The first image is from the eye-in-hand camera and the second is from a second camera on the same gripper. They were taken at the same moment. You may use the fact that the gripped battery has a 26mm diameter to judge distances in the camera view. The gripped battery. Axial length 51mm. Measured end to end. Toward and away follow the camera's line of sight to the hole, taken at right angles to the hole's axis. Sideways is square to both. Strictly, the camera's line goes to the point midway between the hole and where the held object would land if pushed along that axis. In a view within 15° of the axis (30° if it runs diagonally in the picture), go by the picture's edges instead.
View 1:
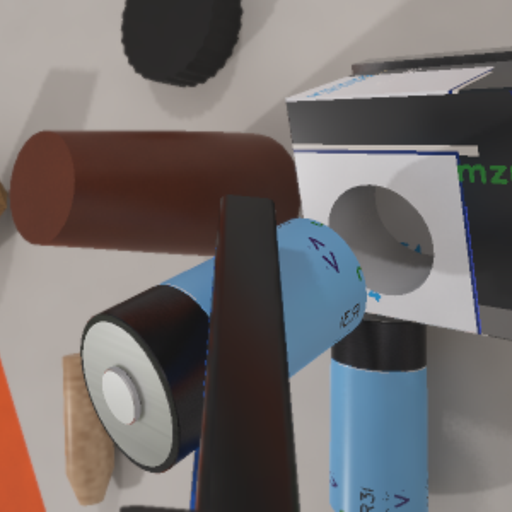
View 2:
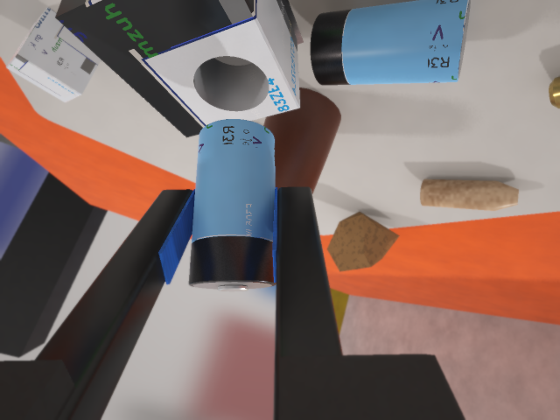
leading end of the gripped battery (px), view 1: (315, 276)
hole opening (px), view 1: (378, 240)
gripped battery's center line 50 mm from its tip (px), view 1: (124, 393)
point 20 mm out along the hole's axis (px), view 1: (333, 275)
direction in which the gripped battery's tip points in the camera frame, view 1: [0.69, -0.18, 0.70]
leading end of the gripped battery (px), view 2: (237, 139)
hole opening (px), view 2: (231, 86)
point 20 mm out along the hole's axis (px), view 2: (229, 132)
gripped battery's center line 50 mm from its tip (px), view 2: (233, 286)
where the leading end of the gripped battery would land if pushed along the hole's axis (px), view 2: (239, 94)
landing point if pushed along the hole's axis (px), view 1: (361, 241)

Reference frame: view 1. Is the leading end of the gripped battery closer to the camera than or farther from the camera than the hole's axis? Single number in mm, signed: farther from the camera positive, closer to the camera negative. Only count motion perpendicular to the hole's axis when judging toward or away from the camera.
4.0

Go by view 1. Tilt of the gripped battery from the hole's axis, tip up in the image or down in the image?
down

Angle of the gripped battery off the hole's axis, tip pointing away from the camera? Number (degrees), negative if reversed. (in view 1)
-3

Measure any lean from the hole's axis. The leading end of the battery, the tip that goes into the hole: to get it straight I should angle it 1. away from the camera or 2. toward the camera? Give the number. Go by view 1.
1

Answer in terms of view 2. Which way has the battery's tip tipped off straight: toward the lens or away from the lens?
Toward the lens, by 5°.

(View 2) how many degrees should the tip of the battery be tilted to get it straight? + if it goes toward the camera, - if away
-5°
